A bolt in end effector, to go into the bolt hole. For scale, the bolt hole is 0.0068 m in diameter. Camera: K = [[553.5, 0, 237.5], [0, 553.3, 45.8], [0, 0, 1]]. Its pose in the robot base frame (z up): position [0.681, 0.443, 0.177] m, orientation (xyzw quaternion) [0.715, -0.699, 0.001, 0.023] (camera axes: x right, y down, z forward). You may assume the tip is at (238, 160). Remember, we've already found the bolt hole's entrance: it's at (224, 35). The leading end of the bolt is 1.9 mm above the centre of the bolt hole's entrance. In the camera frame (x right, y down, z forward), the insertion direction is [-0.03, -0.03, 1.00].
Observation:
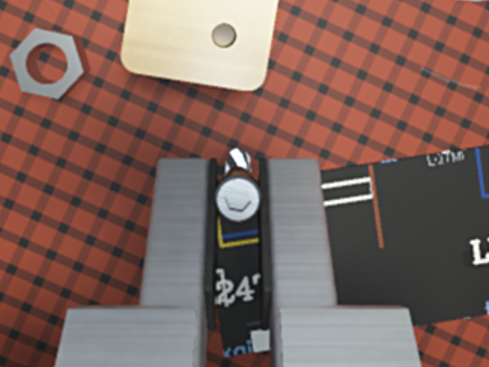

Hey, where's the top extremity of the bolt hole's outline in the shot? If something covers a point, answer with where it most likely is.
(224, 22)
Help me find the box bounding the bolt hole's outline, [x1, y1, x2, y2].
[211, 22, 236, 48]
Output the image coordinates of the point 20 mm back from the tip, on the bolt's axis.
(238, 178)
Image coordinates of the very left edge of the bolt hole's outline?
(211, 35)
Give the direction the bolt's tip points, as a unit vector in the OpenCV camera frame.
[0.00, -0.01, 1.00]
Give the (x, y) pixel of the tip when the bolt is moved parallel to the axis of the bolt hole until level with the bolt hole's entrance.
(237, 158)
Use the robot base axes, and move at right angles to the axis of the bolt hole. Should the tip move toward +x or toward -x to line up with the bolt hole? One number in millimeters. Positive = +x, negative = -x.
32.7
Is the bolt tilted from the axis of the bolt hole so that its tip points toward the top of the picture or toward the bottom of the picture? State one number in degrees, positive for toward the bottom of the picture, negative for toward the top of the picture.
1
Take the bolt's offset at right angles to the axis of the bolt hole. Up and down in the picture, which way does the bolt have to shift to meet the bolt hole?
Up
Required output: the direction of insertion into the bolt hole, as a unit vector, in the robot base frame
[0.00, 0.00, -1.00]
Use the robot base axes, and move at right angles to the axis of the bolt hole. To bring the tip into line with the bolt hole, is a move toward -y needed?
no
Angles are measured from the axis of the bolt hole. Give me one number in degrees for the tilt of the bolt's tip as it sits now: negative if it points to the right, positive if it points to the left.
-2°
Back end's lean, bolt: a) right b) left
b
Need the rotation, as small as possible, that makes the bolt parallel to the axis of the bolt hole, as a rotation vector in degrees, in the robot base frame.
[2, -1, 0]
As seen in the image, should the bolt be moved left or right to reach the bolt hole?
Left
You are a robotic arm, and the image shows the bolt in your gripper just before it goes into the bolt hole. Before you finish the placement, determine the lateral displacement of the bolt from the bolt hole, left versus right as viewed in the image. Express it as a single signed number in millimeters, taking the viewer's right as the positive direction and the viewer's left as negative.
+3.6 mm
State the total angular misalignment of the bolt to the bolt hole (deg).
2
